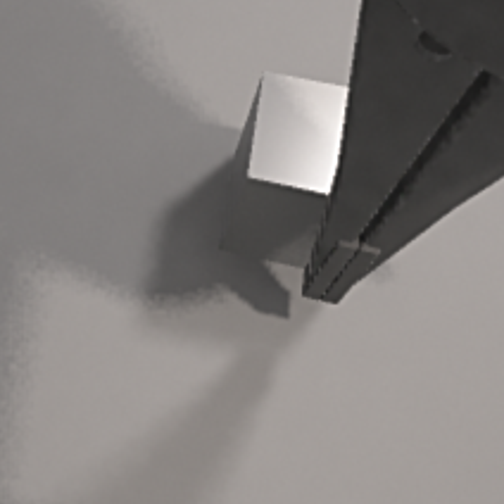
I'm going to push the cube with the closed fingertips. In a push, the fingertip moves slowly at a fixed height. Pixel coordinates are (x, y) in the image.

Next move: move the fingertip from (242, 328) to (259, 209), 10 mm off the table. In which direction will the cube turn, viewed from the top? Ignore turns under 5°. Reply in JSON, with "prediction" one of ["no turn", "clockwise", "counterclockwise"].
{"prediction": "clockwise"}
